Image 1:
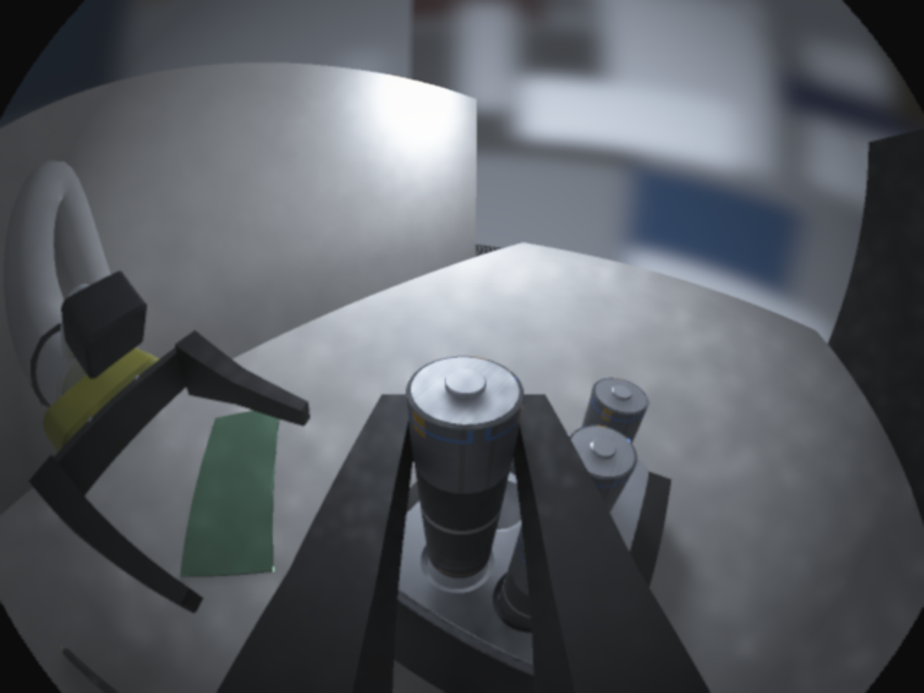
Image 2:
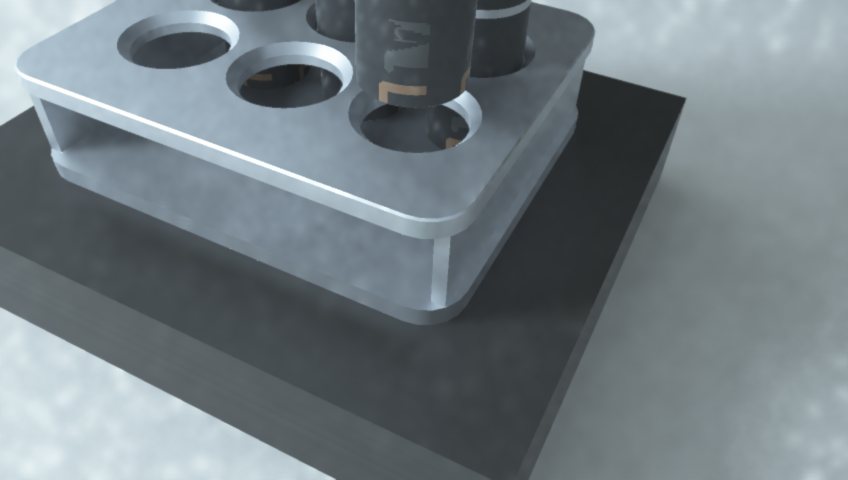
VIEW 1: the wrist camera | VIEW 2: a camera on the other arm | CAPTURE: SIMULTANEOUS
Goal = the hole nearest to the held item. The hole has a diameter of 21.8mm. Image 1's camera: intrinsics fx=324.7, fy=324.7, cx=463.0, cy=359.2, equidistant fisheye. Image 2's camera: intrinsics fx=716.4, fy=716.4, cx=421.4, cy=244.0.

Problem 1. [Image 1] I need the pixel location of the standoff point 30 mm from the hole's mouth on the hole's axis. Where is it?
(455, 518)
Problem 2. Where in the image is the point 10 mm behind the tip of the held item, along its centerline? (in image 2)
(414, 28)
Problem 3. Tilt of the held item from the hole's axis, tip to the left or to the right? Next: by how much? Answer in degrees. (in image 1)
1° left
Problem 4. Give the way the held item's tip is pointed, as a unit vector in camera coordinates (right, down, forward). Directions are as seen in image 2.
[-0.05, 0.73, 0.68]
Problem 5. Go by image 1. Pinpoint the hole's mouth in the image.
(457, 559)
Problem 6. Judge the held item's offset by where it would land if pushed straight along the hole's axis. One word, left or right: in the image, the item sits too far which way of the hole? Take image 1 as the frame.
right
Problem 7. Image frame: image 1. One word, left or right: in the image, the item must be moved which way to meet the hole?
left
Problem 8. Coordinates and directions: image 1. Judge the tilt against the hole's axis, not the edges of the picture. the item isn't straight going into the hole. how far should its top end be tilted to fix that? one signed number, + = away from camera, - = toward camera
+2°
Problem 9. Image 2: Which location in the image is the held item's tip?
(412, 78)
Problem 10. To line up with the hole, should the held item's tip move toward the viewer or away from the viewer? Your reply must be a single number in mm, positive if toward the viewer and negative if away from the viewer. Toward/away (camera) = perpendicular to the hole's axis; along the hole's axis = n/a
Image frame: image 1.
1
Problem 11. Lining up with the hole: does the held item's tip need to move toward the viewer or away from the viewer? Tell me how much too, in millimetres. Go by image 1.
1 mm toward
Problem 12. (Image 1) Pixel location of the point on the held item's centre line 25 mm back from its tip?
(460, 515)
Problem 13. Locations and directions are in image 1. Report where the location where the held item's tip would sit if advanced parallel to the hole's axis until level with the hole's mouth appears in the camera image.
(459, 558)
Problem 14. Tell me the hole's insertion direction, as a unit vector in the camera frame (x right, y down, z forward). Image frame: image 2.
[-0.03, 0.71, 0.70]
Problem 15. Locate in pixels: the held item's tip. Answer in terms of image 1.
(459, 550)
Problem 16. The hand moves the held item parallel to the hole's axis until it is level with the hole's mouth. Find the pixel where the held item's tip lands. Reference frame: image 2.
(411, 110)
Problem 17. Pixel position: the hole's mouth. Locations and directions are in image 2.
(415, 112)
